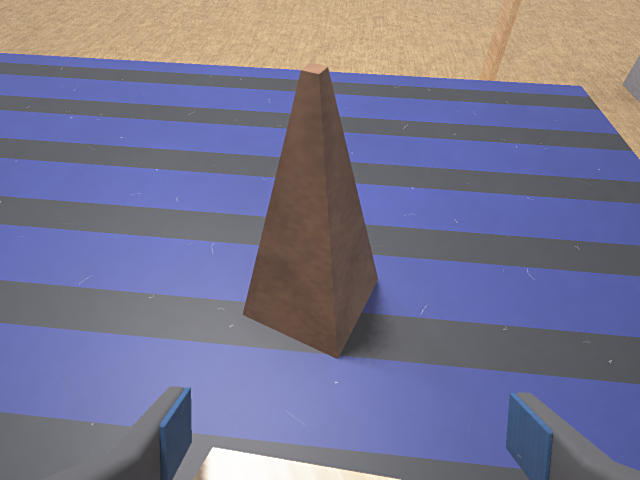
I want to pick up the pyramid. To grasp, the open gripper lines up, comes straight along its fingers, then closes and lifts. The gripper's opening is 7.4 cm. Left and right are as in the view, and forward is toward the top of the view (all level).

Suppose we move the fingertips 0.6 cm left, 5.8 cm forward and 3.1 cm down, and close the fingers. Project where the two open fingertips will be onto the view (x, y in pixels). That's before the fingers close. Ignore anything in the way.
(226, 292) and (415, 295)

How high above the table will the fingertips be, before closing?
2.2 cm

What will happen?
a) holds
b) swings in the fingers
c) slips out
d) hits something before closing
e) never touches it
c
